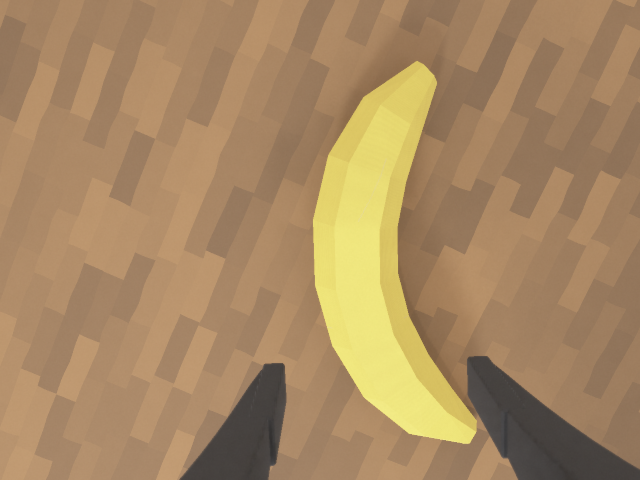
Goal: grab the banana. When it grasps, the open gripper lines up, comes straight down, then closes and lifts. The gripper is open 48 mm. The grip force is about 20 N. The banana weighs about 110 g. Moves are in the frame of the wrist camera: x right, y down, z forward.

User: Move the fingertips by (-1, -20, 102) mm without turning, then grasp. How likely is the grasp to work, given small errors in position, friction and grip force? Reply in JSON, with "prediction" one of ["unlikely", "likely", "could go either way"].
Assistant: {"prediction": "likely"}

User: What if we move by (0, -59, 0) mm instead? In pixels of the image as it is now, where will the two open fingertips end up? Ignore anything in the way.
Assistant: (286, 162) and (467, 154)
